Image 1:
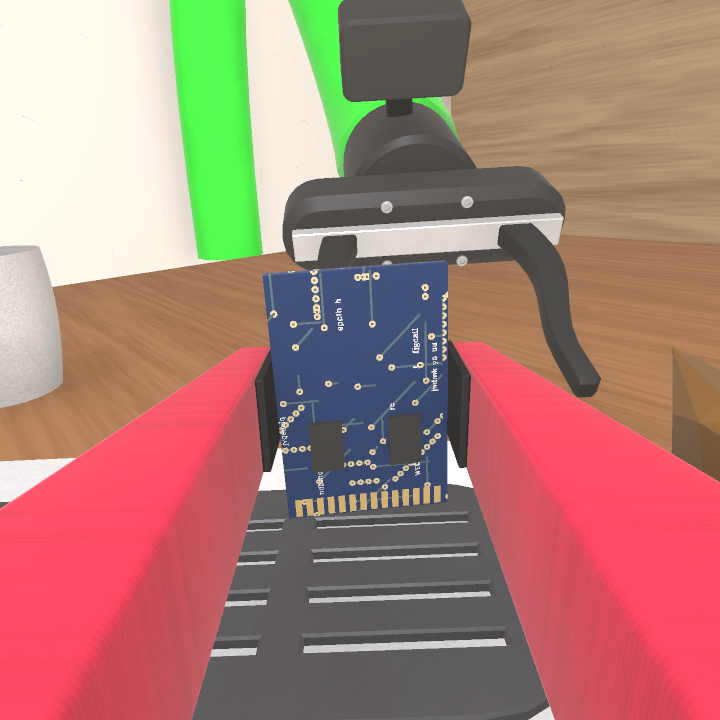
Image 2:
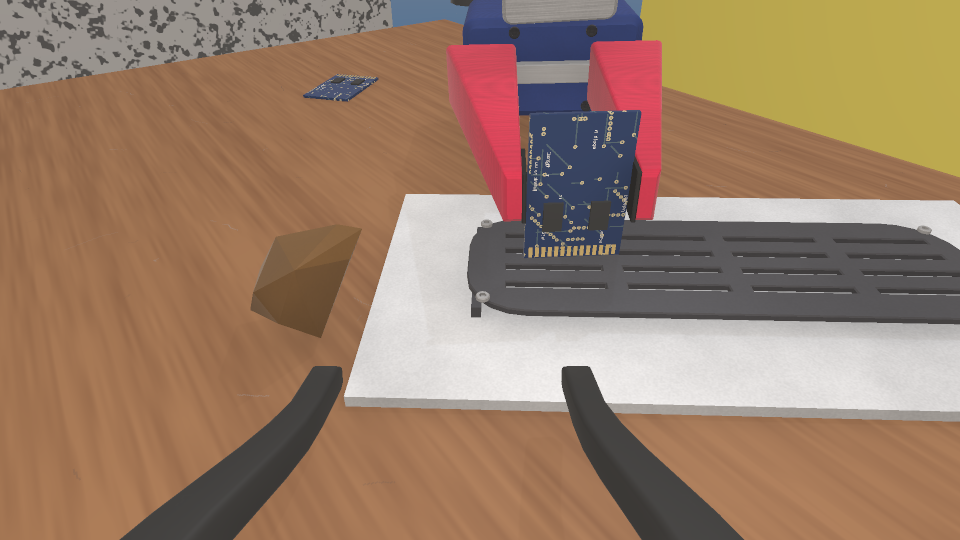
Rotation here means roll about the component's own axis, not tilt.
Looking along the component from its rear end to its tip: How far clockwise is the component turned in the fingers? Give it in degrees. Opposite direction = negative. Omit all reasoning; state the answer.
-5.8
